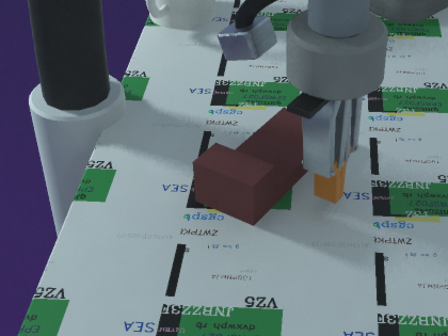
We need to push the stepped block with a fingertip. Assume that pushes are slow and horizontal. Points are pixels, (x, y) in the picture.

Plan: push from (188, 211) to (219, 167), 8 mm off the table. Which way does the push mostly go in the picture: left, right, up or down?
up

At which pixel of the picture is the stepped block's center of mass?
(261, 165)

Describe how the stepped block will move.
It slides, and turns clockwise by about 20° (seen from above).
